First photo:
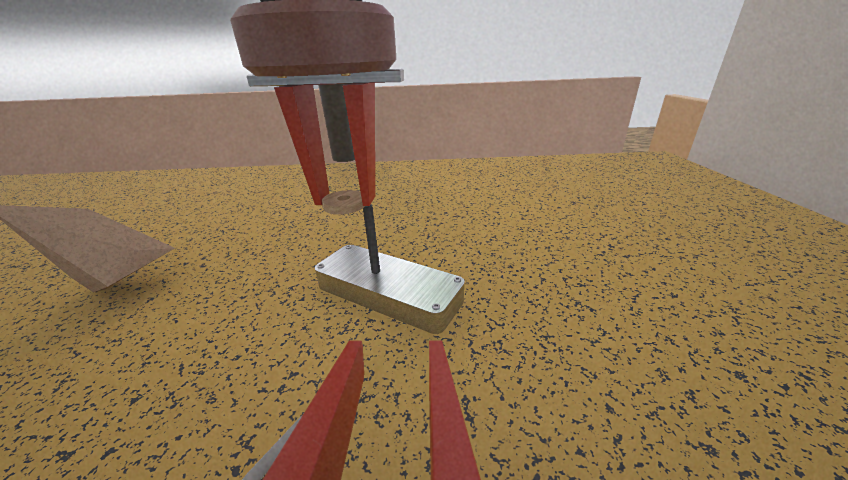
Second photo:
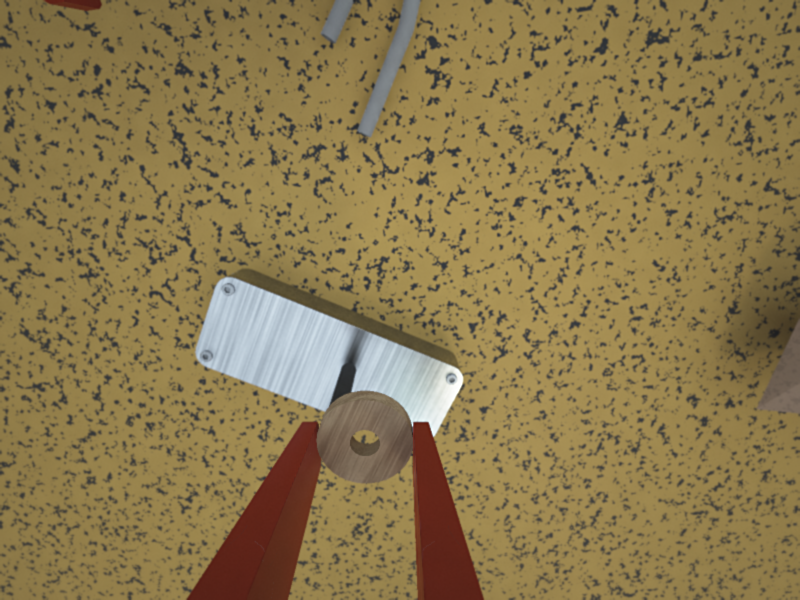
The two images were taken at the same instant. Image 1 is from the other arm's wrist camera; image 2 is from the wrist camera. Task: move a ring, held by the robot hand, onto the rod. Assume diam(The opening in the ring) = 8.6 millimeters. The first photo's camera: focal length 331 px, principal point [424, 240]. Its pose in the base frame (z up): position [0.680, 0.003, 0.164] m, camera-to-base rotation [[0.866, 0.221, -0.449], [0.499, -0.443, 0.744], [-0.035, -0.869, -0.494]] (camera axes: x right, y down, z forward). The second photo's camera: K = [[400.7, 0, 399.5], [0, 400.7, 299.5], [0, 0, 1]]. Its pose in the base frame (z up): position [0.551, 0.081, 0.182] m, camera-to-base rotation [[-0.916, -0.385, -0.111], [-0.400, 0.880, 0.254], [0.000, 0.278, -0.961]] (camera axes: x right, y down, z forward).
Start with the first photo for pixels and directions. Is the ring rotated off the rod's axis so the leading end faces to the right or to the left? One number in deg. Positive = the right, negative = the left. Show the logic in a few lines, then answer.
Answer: Leading end at [345, 205]
10 mm back along its center line: [342, 191]
If it were straight, that would be at [342, 191]
The difference has a component of 0.0 px to the right
At about 1.59 px/mm, that's 0.0 / 1.59 = 0.0 mm
Its tail end leans asin(0.0 / 10) = 0° that way
Answer: 0
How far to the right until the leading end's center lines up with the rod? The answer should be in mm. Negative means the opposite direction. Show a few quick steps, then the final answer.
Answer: Leading end at [345, 205], rod at [367, 205]
Gap along the axis ≈ 2.8 mm
Pushed straight on, it lands at [345, 209]
Its miss has a component of 22.2 px to the left
Scale that way ≈ 1.51 px/mm
Offset = 22.2 / 1.51 = 14.7 mm
Answer: 14.7
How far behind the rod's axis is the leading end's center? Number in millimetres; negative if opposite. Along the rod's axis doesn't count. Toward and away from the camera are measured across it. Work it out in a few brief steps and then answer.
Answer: The first photo: leading end at [345, 205], rod at [367, 205]
The second photo: leading end at [366, 431], rod at [326, 448]
Let g be the gap along the axis, d the offset away from the first photo's camera, and s the offset to the right in the first photo
s ≈ -14.7 mm
In the first photo it looks 1.1 mm out along the axis: 0.92 g + 0.39 d + 0.01 s = 1.1
In the second photo it looks 10.0 mm across the axis (right is positive): 0.58 d - 0.81 s = 10.0
Solving: g = 2.7 mm, d = -3.3 mm
Answer: -3.3
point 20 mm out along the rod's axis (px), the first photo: [363, 176]
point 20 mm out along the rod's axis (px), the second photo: [313, 496]
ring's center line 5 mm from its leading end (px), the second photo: [365, 441]
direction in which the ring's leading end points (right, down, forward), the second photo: [0.00, -0.28, 0.96]
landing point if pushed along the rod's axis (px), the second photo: [367, 426]
